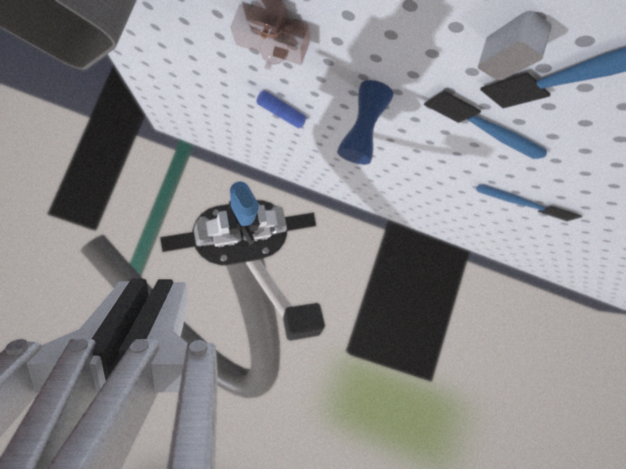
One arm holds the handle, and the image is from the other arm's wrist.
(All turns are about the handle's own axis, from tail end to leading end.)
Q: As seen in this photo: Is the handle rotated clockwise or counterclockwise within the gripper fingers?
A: Counterclockwise
